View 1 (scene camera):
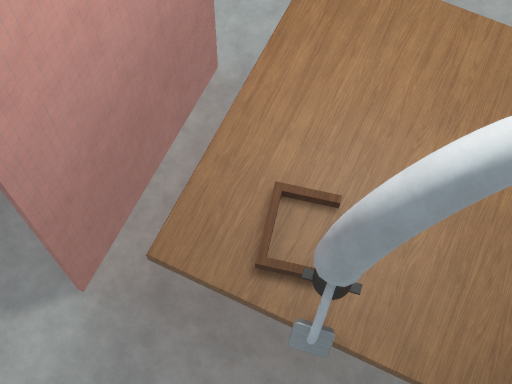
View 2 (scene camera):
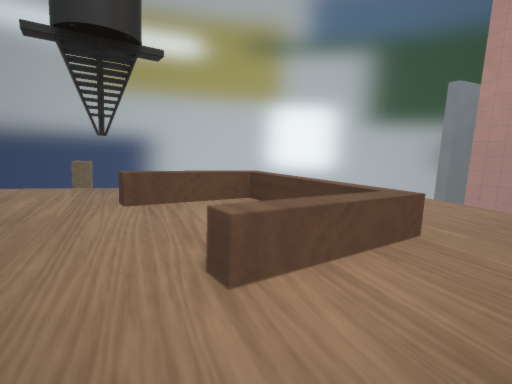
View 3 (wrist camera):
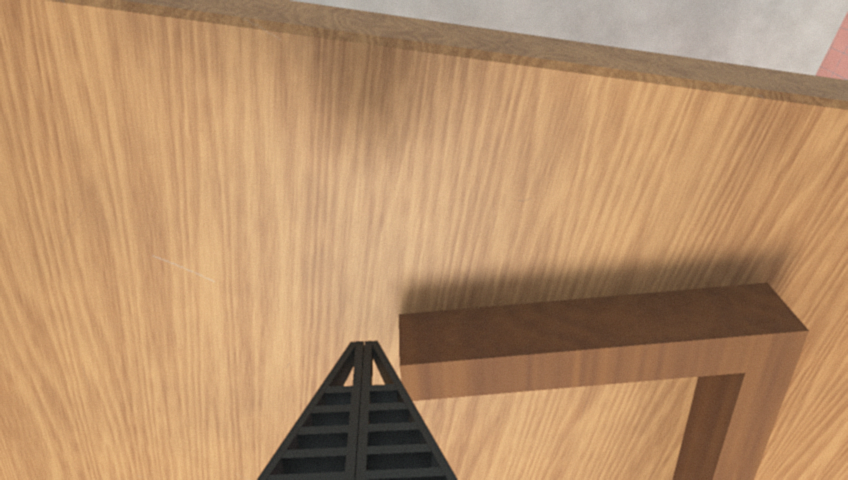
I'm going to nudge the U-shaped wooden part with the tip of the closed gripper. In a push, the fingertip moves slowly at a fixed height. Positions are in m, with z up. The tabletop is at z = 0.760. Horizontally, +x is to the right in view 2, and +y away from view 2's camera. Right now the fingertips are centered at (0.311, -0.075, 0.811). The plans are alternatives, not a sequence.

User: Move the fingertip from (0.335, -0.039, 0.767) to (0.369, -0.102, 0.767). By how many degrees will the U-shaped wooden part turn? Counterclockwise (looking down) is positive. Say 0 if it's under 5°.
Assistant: 8

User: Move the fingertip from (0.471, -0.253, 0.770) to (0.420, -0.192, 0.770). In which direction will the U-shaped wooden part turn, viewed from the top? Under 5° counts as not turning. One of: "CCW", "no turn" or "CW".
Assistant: CW

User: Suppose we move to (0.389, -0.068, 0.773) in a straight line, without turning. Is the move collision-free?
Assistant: No
